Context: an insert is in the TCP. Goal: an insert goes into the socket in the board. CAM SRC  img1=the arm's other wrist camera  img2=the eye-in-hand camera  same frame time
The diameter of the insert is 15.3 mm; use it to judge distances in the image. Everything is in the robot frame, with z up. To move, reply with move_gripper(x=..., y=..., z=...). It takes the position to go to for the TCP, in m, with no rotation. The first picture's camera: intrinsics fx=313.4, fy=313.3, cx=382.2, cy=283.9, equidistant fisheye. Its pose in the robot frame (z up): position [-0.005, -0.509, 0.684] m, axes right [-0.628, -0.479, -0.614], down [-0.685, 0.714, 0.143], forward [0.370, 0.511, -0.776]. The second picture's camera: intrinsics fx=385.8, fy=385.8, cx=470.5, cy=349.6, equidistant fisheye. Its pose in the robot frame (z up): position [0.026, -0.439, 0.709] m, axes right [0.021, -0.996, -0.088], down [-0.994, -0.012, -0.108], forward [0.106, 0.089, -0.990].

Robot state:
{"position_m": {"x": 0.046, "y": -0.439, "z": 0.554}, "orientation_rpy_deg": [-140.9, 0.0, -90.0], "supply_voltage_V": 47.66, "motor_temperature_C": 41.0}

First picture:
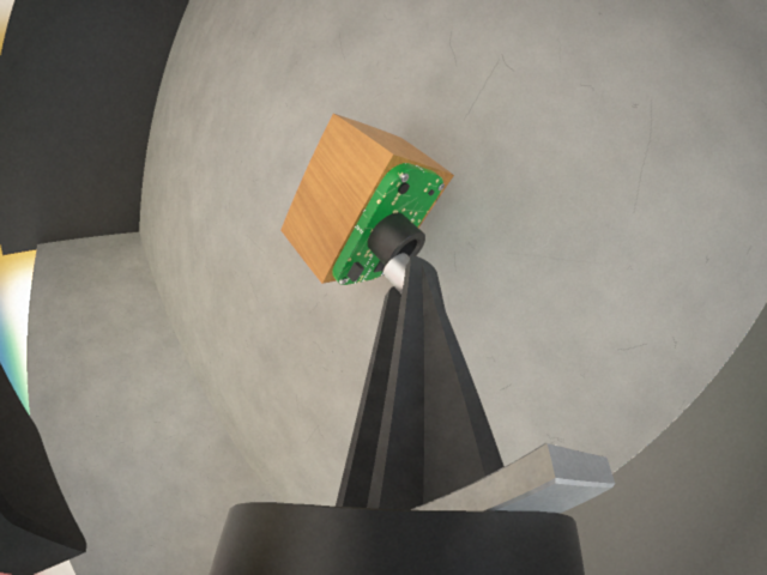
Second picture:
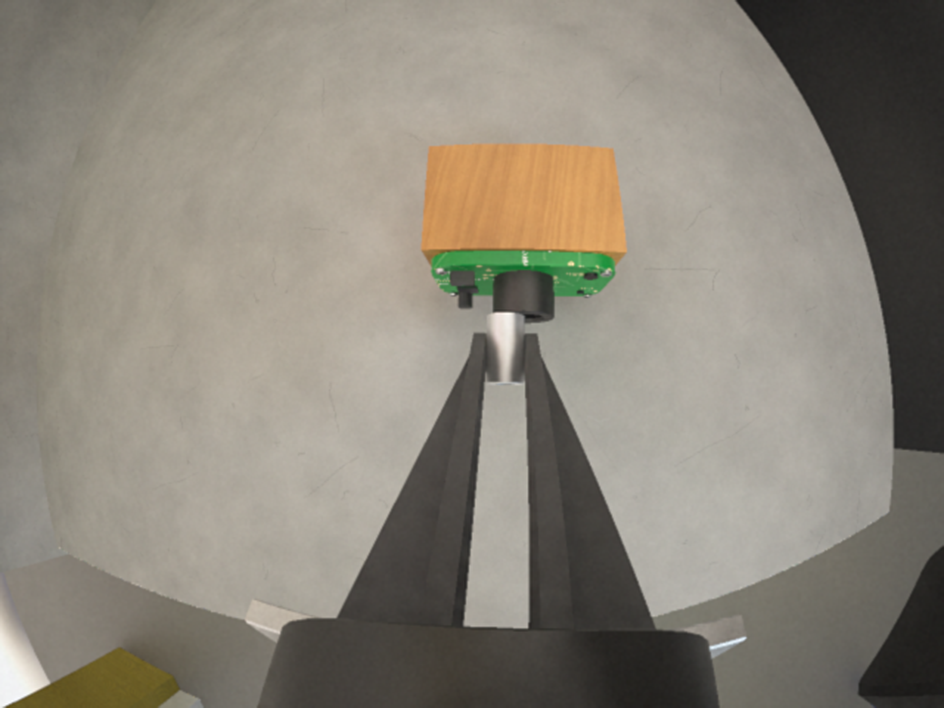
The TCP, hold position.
move_gripper(x=0.046, y=-0.439, z=0.554)
